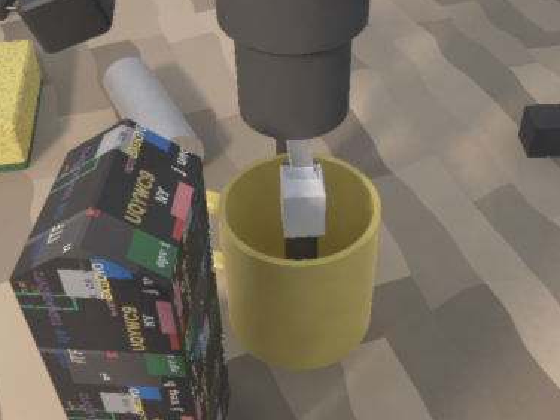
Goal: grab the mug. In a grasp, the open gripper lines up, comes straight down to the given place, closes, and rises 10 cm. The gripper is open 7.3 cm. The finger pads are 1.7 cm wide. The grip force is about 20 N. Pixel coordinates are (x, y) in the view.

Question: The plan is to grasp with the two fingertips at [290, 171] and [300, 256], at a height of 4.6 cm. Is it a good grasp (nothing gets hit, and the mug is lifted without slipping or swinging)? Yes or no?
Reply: Yes
